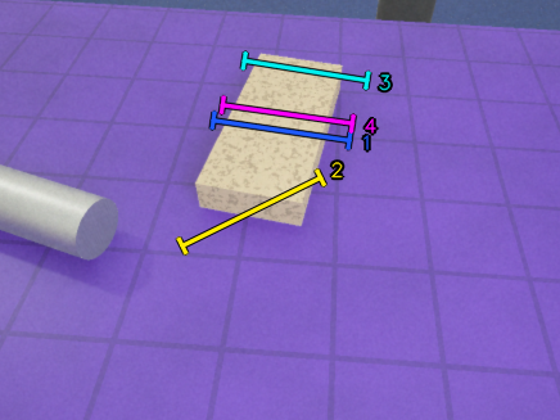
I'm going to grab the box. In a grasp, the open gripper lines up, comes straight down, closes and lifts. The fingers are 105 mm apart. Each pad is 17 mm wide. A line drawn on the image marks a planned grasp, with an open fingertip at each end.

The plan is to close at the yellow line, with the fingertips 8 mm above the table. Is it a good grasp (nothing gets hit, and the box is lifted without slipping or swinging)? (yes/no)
no
